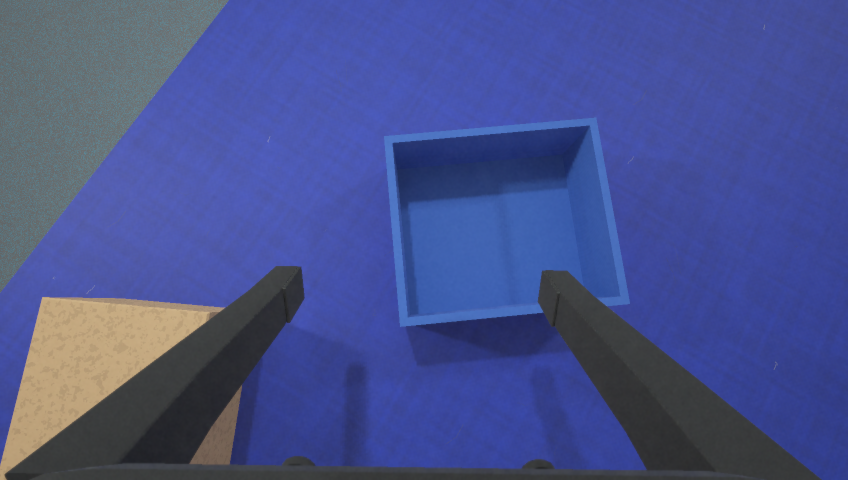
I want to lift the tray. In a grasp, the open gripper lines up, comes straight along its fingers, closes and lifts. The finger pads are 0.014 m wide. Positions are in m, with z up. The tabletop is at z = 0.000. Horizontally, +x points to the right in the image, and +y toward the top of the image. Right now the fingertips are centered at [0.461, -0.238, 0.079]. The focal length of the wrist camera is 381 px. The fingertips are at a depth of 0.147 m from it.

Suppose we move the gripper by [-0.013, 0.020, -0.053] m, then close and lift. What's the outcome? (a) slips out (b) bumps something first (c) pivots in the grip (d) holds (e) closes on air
d

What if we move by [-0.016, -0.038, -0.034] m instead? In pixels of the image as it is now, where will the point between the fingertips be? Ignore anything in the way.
[386, 372]

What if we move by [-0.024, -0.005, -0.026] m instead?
[367, 298]

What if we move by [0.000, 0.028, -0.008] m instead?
[421, 217]

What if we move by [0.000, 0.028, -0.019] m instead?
[421, 222]
